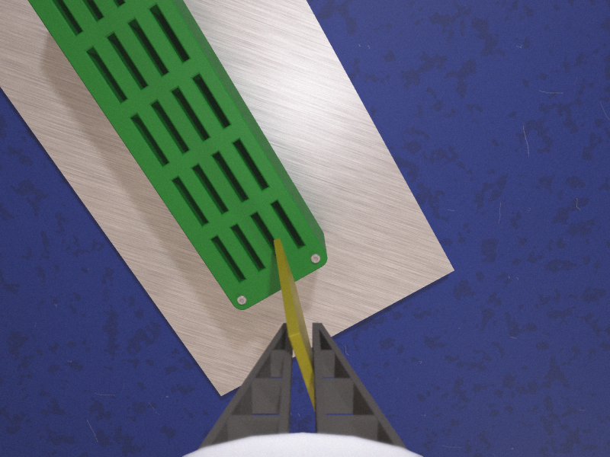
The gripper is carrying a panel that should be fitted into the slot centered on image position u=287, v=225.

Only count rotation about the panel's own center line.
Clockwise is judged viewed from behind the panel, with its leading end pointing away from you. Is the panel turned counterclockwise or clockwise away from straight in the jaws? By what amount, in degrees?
Counterclockwise, 17°
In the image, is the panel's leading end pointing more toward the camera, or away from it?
Away
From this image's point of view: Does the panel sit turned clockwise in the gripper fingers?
No
